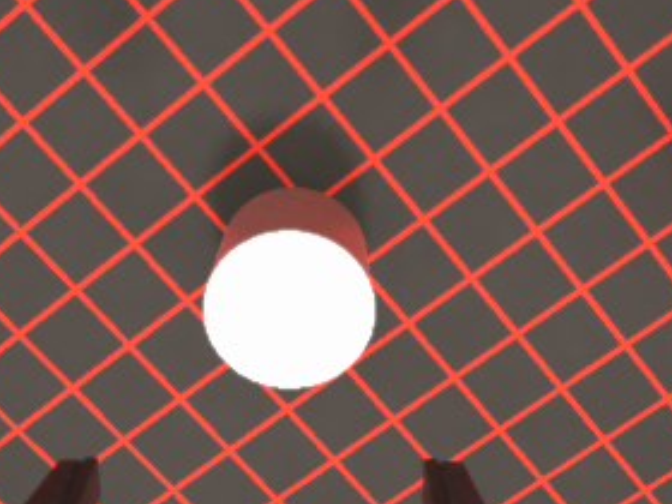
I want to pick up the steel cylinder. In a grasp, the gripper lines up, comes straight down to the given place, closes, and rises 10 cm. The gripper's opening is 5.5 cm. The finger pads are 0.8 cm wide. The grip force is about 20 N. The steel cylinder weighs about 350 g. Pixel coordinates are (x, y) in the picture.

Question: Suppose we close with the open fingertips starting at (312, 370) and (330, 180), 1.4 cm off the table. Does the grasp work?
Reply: Yes
